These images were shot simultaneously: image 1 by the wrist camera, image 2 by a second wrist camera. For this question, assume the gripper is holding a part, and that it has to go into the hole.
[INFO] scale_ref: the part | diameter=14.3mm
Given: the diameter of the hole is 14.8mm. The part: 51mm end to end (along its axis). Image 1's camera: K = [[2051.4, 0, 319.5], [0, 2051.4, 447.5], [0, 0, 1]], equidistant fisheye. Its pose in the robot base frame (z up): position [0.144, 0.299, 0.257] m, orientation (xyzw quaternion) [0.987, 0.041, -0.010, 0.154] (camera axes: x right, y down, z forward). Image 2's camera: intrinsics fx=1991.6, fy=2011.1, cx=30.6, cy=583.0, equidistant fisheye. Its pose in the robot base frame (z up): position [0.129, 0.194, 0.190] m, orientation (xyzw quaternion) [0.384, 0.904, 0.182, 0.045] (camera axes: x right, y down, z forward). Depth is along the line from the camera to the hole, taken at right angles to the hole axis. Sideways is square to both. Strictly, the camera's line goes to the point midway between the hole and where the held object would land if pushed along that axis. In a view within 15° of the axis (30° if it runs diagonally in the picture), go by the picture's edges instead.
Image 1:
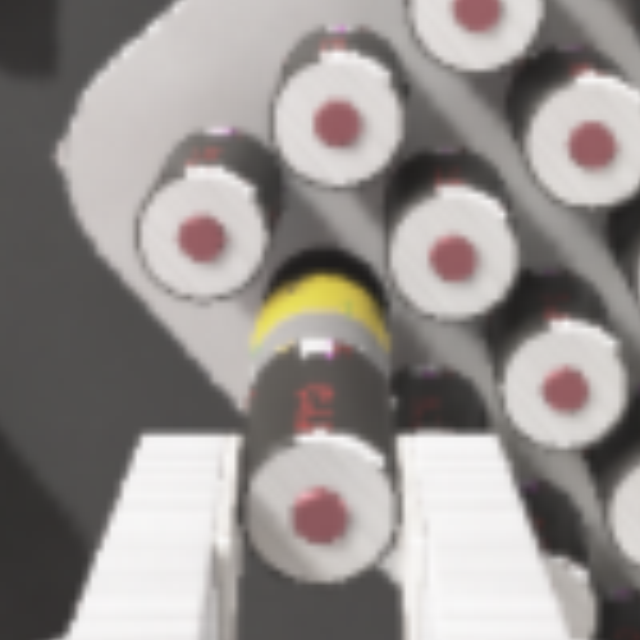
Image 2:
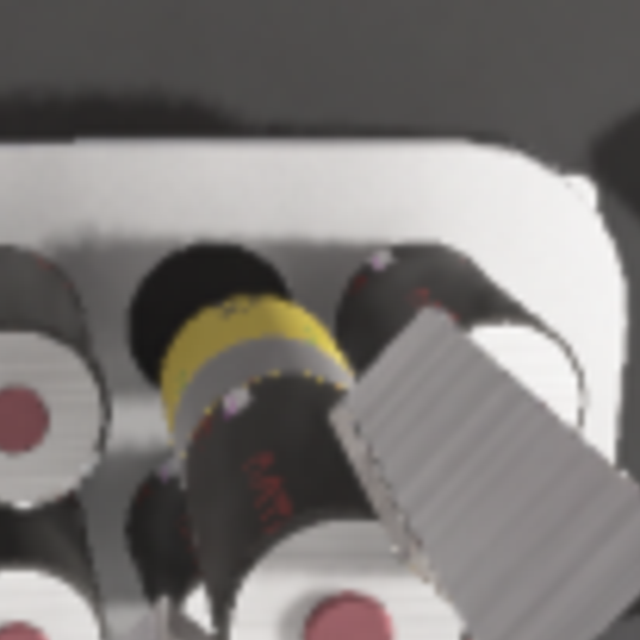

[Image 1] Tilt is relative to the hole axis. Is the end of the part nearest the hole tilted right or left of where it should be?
left

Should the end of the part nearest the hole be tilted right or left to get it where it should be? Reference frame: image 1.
right

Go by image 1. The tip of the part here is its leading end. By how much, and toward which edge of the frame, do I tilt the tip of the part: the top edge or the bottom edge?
3° toward the bottom edge

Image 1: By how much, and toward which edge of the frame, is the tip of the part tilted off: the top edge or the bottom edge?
3° toward the top edge

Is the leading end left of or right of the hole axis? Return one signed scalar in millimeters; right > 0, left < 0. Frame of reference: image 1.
-0.1

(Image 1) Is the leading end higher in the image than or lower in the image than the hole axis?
Higher
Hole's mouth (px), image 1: (325, 308)
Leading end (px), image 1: (320, 338)
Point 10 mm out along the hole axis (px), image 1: (323, 329)
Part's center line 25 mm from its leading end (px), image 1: (320, 415)
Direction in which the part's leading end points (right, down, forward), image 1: [0.00, -0.35, 0.94]
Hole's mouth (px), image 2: (211, 326)
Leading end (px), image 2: (251, 385)
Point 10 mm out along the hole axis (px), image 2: (229, 356)
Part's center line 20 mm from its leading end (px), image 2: (282, 463)
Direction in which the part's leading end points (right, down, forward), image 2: [0.00, -0.36, 0.93]
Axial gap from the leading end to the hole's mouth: 17.1 mm
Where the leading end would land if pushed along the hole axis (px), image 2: (219, 331)
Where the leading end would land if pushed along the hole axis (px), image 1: (324, 301)
